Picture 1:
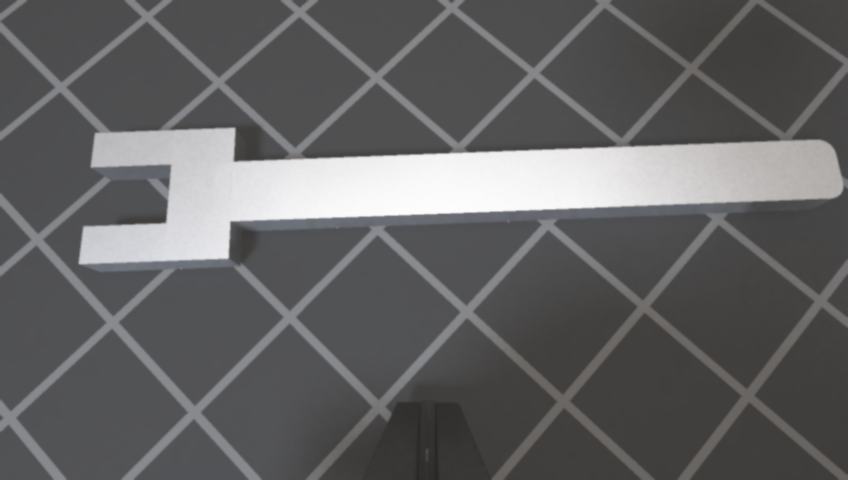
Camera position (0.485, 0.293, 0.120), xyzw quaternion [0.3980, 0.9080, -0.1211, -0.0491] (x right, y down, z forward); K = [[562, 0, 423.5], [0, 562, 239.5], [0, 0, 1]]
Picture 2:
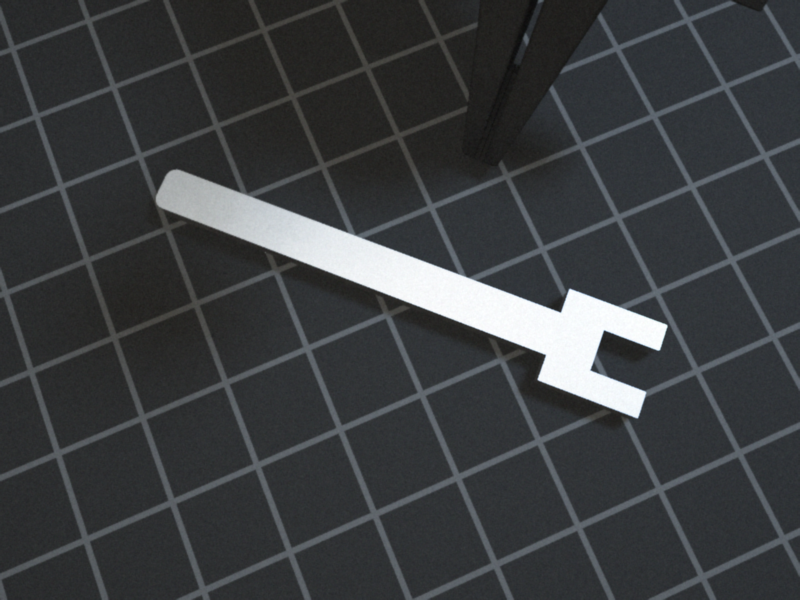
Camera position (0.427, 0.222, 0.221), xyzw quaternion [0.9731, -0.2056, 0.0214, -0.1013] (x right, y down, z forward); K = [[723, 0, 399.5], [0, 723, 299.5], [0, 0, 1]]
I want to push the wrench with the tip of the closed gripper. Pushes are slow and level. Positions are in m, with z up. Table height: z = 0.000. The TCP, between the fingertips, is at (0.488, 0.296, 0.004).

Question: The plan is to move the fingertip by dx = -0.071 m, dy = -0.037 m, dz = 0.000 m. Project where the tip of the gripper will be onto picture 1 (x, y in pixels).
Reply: (516, 64)

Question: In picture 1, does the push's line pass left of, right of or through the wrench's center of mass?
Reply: Right of it

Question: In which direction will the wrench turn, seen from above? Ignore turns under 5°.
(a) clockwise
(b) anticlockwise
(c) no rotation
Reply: b

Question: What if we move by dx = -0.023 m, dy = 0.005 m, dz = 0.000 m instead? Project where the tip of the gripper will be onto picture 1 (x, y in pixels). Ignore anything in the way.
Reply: (524, 343)
